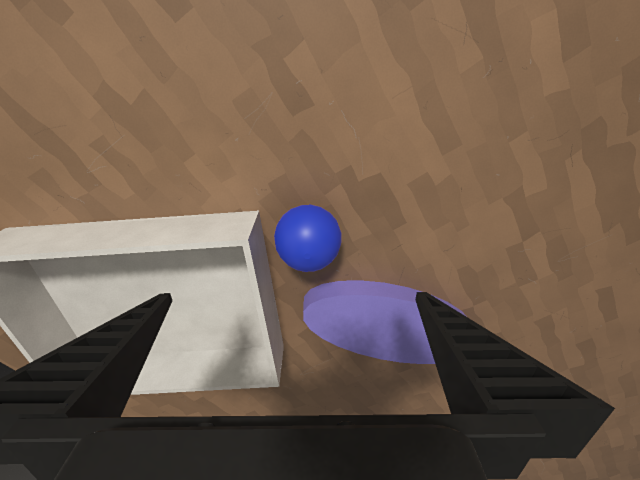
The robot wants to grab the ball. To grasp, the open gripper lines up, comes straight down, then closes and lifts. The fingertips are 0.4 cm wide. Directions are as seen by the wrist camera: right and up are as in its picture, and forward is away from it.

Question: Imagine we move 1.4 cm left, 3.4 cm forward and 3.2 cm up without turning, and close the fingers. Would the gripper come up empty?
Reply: Yes
